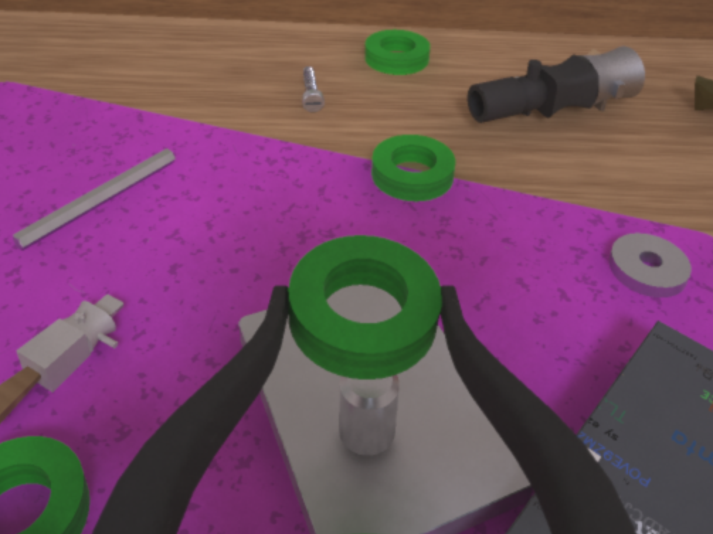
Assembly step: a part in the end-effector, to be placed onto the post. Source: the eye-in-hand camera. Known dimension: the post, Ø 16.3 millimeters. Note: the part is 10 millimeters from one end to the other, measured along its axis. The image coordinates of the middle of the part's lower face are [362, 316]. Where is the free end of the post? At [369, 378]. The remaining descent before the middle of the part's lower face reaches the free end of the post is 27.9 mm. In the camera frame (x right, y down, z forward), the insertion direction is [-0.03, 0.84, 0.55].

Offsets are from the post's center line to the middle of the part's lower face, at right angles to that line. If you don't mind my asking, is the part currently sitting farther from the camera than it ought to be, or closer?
closer
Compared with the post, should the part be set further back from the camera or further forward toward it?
Further back
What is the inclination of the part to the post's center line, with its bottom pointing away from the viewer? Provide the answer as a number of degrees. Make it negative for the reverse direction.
1.3
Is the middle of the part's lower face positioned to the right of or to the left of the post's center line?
left
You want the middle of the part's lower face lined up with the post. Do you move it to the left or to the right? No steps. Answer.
right
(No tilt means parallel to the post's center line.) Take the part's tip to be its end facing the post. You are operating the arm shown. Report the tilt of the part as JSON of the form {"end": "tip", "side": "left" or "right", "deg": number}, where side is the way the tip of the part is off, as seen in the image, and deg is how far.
{"end": "tip", "side": "left", "deg": 2.4}
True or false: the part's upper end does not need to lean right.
true
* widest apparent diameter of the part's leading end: 149 px
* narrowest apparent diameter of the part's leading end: 118 px
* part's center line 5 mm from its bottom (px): [364, 302]
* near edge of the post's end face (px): [369, 398]
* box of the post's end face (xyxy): [347, 359, 392, 398]
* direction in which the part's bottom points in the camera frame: [-0.07, 0.82, 0.57]
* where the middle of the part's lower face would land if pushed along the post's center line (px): [359, 387]
